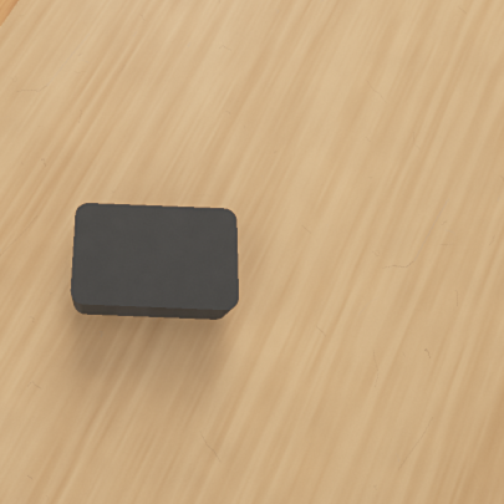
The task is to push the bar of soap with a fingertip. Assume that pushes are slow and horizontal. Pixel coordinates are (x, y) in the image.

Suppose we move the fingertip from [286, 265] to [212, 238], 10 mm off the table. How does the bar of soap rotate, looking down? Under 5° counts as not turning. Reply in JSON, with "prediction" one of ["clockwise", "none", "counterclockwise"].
{"prediction": "counterclockwise"}
